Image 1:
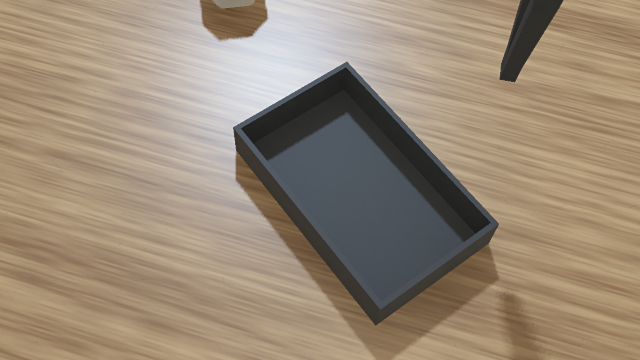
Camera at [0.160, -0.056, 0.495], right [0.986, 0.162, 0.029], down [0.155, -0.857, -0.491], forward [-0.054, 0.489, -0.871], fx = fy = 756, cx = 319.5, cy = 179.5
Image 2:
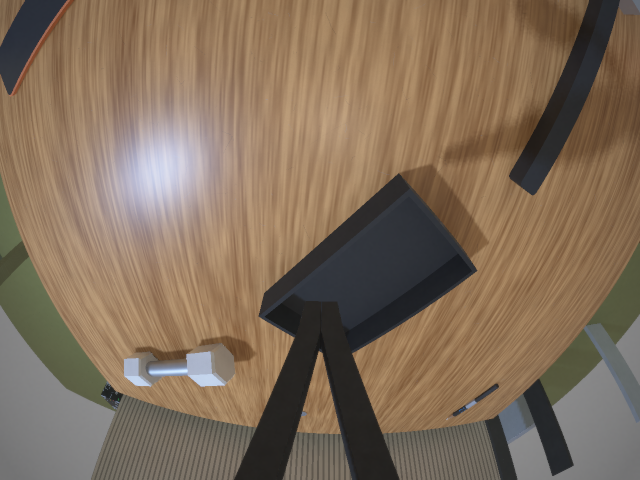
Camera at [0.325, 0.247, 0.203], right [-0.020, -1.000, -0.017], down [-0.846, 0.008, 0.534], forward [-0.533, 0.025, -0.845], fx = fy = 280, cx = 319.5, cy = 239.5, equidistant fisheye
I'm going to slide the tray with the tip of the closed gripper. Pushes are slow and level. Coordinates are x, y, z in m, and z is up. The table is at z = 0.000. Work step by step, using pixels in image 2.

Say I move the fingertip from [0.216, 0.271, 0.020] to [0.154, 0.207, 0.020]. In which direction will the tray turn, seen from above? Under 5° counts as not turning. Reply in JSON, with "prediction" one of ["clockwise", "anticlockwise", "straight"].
Center of mass: [364, 280]
Path: [295, 233] to [371, 292]
The line of the push goes through the center of mass.
That leaves almost no lever to turn it.
Answer: {"prediction": "straight"}
